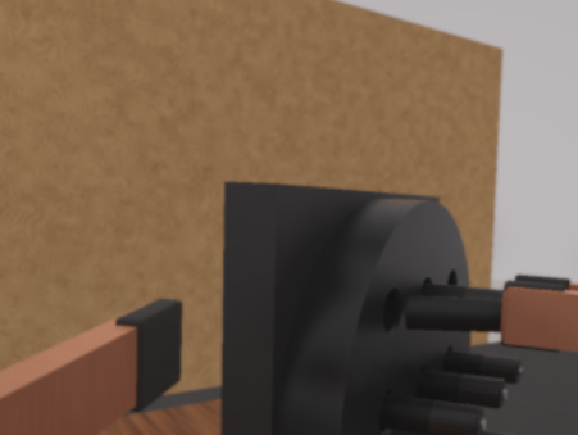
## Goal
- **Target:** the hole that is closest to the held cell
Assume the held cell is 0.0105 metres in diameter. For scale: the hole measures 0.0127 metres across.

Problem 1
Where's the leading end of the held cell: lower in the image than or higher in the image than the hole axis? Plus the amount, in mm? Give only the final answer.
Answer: higher, 0.2 mm
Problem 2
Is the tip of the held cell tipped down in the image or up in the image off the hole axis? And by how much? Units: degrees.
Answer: down, 3°
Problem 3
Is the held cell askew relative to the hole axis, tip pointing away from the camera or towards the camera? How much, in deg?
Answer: towards, 15°
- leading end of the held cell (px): [407, 312]
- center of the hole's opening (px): [392, 311]
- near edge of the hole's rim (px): [385, 310]
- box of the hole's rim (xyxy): [384, 291, 400, 331]
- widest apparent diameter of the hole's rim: 41 px
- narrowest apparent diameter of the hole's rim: 15 px
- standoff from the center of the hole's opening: 4.4 mm
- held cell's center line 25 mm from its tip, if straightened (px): [485, 320]
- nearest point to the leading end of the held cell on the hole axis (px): [406, 312]
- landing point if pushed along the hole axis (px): [393, 311]
